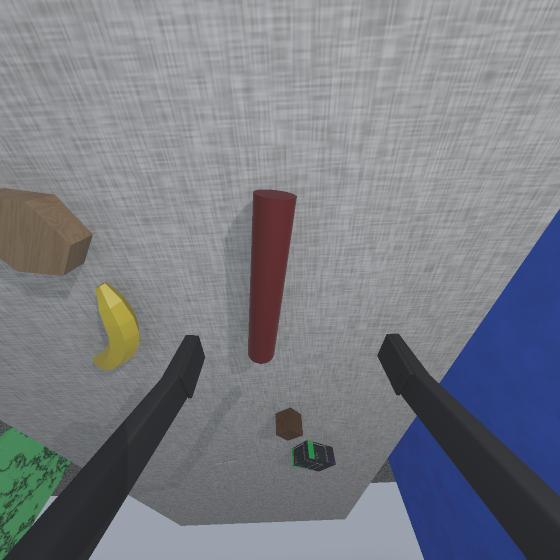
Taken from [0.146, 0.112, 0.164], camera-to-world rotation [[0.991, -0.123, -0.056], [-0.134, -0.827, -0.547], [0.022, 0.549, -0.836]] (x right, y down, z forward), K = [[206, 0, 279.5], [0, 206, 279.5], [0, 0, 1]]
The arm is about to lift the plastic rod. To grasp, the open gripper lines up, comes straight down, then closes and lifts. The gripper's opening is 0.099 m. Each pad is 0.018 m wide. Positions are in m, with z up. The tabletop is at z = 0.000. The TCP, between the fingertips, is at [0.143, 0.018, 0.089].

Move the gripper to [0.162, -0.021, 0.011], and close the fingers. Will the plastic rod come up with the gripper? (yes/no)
no

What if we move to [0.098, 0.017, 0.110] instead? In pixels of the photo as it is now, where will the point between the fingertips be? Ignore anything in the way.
[205, 392]

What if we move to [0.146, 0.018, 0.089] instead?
[299, 344]

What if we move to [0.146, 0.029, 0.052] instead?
[292, 289]

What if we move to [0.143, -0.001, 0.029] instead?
[289, 302]
